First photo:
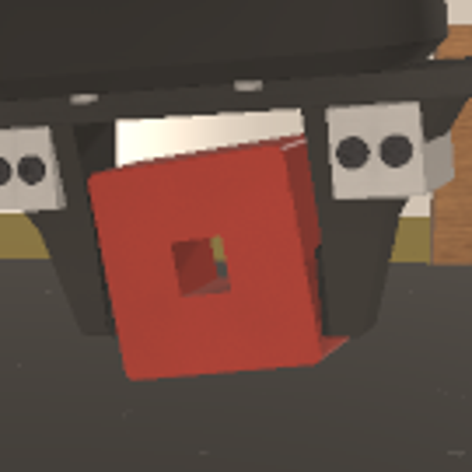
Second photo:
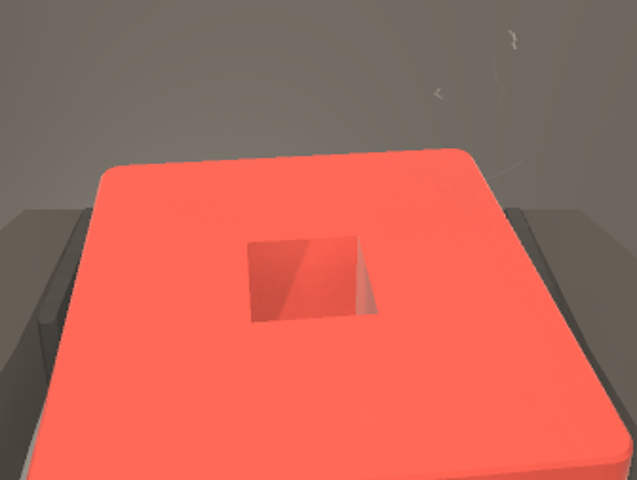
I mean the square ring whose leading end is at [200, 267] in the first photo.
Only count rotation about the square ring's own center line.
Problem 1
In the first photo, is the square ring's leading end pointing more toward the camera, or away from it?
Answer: Toward

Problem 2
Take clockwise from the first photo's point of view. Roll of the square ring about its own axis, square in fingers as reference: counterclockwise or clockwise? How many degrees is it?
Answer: 5.7 degrees counterclockwise

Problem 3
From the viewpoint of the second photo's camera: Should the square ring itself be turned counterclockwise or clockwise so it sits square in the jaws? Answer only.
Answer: Clockwise
